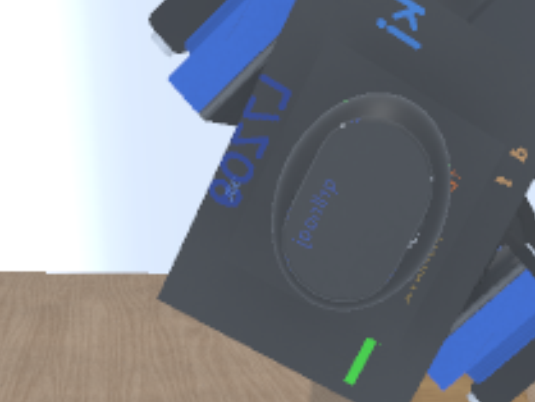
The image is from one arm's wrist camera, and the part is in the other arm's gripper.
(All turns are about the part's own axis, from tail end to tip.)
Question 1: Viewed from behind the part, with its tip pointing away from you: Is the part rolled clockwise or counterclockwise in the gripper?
Clockwise
